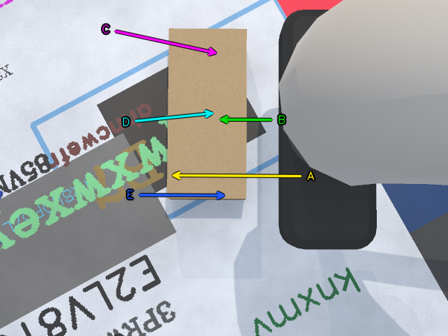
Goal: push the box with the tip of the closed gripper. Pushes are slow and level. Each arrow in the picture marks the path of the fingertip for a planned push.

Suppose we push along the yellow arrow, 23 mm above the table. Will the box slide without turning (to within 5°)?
No
